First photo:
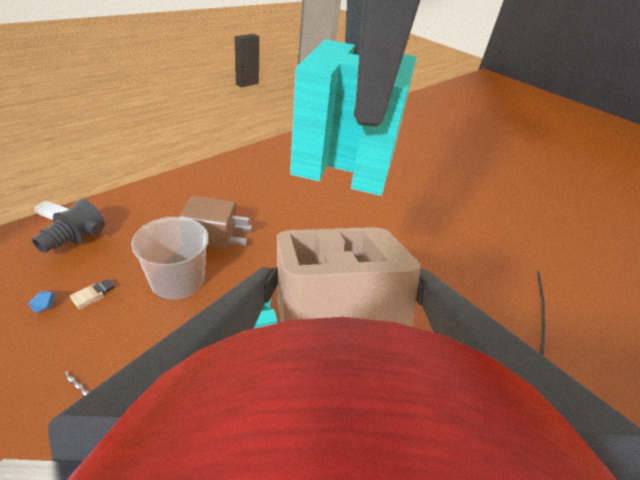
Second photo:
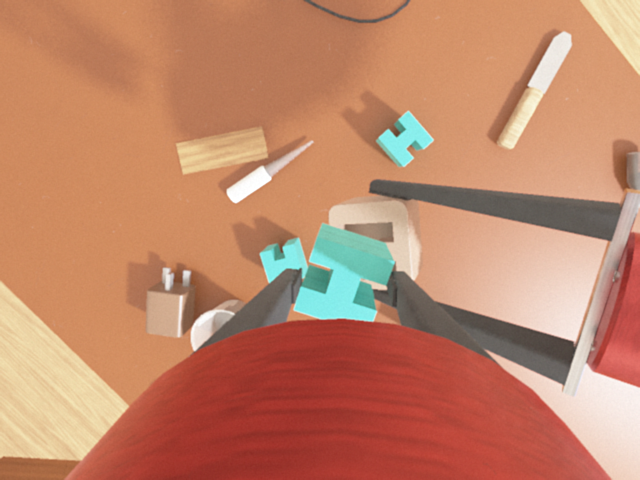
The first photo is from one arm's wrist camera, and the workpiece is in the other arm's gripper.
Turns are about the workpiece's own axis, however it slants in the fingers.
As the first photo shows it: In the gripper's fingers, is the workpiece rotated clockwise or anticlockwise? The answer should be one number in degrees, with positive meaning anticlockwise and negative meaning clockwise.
-17
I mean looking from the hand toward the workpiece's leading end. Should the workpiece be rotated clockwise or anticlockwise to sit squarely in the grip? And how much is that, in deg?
17° anticlockwise
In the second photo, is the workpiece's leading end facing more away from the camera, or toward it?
away
